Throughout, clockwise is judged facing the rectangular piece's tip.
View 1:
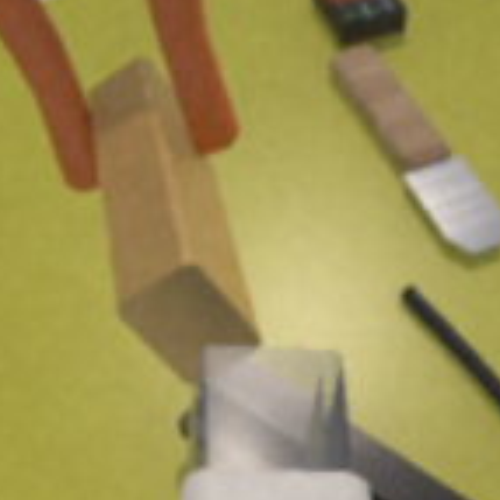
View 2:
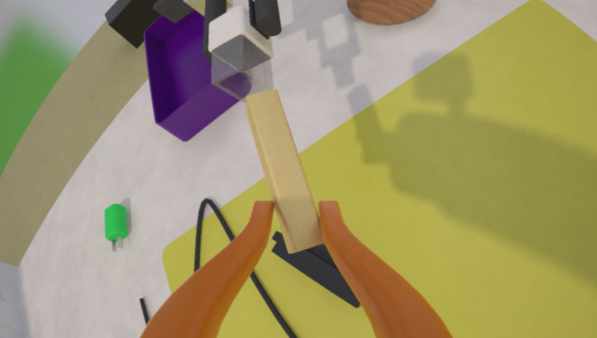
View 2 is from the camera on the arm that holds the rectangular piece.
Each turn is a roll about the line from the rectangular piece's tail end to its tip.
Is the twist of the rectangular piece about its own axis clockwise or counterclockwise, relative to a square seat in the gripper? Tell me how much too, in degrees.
7° counterclockwise

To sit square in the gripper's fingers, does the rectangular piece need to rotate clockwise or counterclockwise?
clockwise
